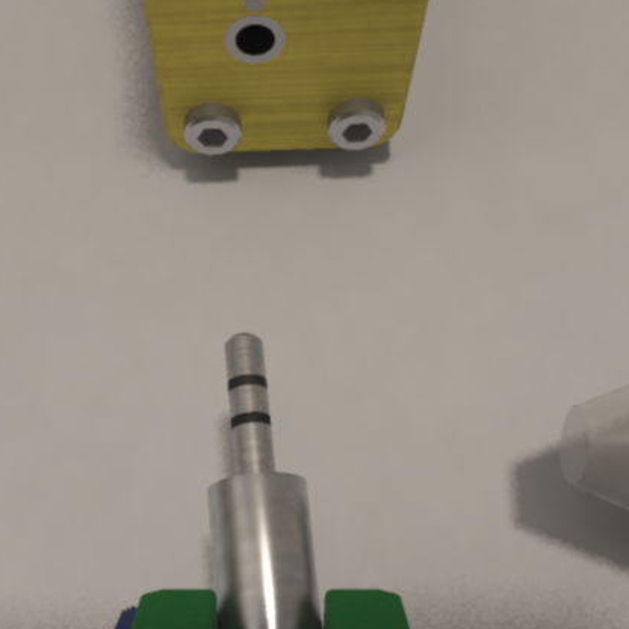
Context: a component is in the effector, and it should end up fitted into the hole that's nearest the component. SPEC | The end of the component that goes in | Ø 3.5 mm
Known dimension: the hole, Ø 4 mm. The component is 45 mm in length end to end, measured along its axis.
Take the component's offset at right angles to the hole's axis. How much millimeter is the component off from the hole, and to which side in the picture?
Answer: 2.3 mm to the left
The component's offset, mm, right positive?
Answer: -2.3 mm
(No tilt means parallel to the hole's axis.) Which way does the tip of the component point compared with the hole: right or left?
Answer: Left
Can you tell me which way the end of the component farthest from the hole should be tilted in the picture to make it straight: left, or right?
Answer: Left
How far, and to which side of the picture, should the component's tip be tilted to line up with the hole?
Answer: 3° to the right
